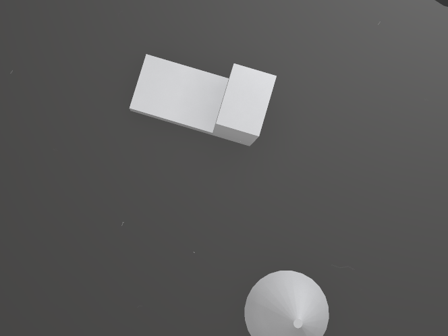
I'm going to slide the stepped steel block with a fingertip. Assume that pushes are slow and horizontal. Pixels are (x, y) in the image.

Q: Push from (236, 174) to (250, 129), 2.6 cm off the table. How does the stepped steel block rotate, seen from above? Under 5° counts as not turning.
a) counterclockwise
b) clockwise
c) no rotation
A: a
